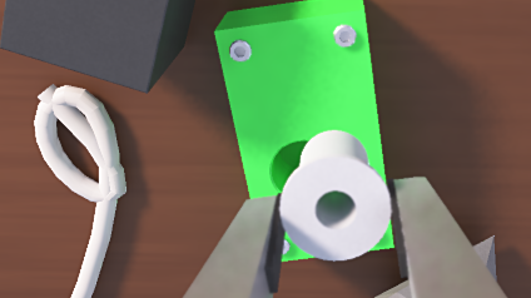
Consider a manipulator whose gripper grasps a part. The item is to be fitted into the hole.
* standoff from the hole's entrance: 27.9 mm
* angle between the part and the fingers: 6°
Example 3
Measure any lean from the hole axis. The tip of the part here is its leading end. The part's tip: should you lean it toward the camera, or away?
toward
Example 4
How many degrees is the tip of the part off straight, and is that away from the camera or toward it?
6°, away from the camera
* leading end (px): (334, 163)
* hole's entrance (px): (304, 172)
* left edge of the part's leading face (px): (300, 161)
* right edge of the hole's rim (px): (336, 174)
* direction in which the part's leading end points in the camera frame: [-0.01, -0.33, 0.94]
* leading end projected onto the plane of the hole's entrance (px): (334, 120)
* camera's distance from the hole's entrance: 19.0 cm
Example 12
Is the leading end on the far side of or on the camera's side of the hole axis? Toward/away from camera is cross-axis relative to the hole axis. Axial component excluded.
camera's side
